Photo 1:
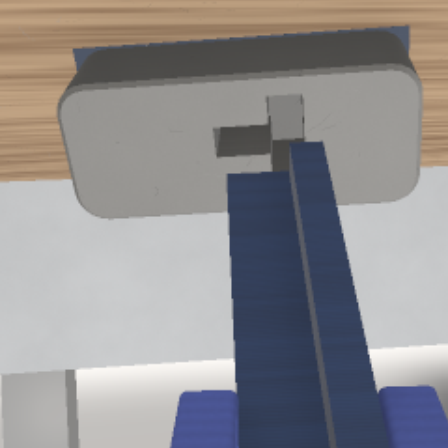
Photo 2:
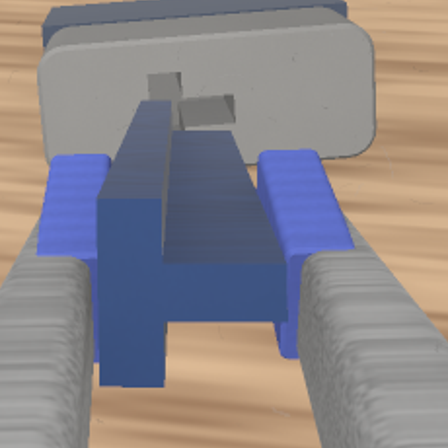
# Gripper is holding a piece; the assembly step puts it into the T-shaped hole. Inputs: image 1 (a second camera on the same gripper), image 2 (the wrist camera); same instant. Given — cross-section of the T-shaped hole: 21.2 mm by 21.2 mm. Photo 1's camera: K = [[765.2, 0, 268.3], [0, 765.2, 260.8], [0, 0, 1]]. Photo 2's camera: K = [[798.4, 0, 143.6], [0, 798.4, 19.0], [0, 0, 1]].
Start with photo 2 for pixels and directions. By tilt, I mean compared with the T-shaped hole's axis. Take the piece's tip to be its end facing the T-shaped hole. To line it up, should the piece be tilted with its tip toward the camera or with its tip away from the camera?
Tilt it 10° with its tip toward the camera.

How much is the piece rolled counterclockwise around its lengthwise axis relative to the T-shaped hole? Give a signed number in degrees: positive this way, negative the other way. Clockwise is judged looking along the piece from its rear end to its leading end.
-3

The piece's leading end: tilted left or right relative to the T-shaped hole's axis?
Right
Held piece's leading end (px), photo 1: (274, 183)
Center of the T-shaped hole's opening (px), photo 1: (259, 140)
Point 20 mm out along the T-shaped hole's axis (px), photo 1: (258, 178)
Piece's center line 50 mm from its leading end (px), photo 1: (296, 369)
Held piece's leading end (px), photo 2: (186, 144)
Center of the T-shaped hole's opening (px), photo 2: (192, 112)
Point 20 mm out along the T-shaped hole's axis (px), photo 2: (200, 137)
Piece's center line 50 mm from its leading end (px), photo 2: (188, 196)
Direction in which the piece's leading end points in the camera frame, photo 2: [0.05, -0.01, 1.00]
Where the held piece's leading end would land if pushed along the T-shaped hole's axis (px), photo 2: (178, 114)
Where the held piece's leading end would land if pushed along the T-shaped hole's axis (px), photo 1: (274, 138)
